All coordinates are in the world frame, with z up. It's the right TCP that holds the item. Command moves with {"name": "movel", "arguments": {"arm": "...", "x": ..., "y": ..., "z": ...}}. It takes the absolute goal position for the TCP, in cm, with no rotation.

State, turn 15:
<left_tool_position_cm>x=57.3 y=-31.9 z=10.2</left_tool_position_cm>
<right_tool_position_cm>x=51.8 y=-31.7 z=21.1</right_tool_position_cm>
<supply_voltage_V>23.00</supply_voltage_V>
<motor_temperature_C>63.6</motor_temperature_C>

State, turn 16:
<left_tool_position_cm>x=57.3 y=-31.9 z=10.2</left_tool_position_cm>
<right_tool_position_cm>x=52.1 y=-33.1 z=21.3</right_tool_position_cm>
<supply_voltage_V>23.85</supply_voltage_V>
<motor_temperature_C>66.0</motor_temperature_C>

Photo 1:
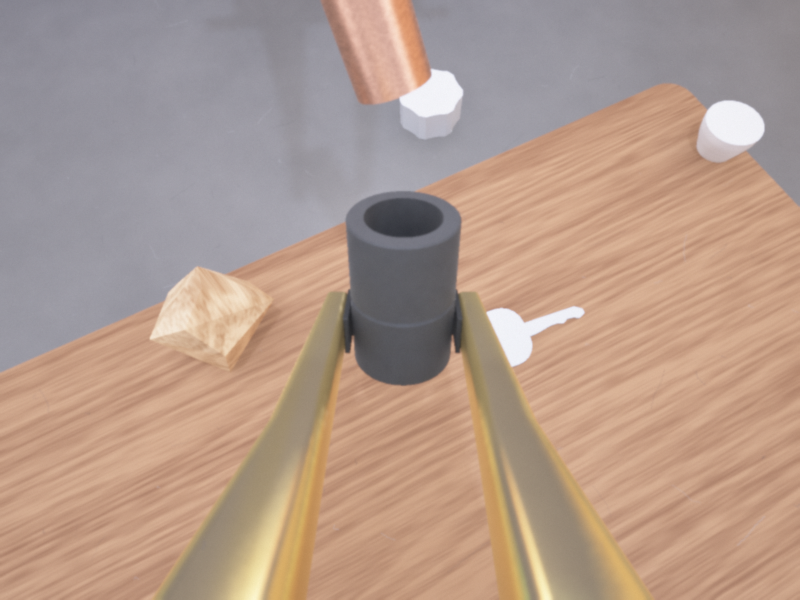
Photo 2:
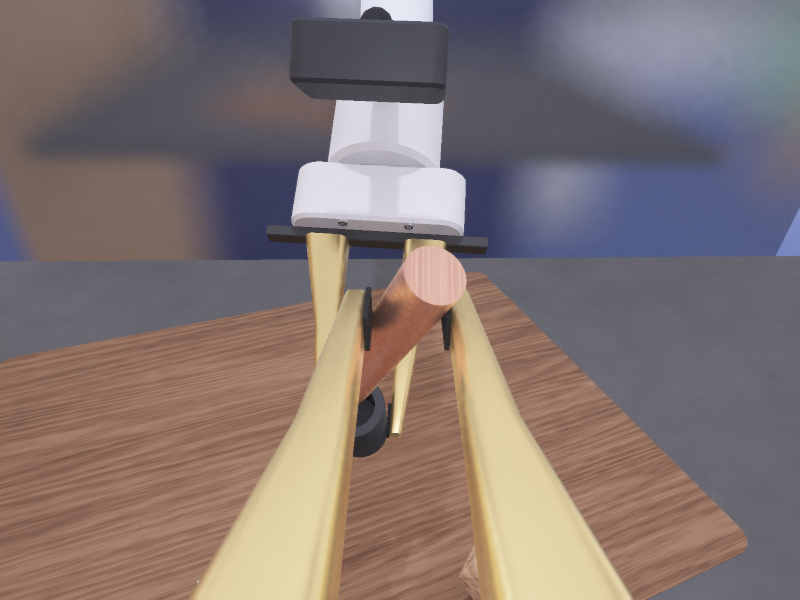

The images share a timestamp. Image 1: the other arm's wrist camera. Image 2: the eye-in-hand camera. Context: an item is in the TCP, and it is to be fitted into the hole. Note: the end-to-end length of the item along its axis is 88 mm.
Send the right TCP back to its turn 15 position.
{"name": "movel", "arguments": {"arm": "right", "x": 51.8, "y": -31.7, "z": 21.1}}

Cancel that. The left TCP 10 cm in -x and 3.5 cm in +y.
{"name": "movel", "arguments": {"arm": "left", "x": 47.3, "y": -28.4, "z": 10.2}}

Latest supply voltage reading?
23.85 V
